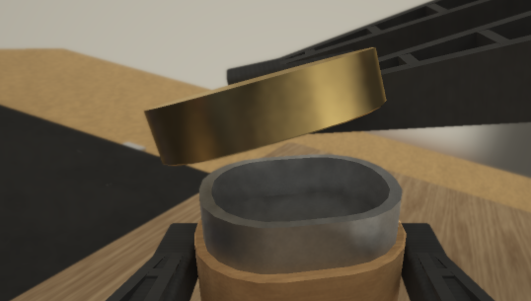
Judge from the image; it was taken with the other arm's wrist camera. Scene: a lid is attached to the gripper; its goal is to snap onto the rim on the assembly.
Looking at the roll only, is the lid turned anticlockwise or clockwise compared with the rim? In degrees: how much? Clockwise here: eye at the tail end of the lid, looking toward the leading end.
clockwise, 2°
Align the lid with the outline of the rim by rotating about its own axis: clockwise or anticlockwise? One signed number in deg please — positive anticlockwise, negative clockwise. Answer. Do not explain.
2
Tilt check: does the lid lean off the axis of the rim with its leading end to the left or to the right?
right
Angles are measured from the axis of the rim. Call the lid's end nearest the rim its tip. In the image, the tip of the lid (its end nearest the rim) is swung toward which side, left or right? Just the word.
right
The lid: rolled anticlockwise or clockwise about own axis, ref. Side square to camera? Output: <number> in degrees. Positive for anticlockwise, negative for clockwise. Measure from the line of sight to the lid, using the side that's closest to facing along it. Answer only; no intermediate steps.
2
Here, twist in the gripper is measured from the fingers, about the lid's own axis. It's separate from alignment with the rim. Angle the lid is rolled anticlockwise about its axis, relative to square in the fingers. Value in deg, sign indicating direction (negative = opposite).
3
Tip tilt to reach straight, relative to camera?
10° away from the camera.
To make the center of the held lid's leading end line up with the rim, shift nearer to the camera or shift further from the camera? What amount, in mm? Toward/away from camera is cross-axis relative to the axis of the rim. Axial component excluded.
nearer, 5 mm
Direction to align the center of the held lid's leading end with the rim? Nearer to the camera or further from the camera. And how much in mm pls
nearer, 5 mm
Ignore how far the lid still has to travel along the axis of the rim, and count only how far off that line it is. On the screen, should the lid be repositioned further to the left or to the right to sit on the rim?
It should be repositioned further to the right.
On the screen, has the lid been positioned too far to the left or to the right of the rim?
It has been positioned too far to the left.
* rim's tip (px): (300, 184)
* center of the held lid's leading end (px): (273, 128)
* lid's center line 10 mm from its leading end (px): (263, 89)
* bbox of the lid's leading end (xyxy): [163, 98, 386, 165]
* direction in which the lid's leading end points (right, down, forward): [0.25, 0.93, 0.28]
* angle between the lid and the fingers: 93°
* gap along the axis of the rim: 13 mm
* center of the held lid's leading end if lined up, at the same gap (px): (301, 135)
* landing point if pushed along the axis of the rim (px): (274, 176)
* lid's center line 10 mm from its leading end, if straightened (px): (273, 89)
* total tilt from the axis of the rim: 18°
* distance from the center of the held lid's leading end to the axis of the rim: 9 mm
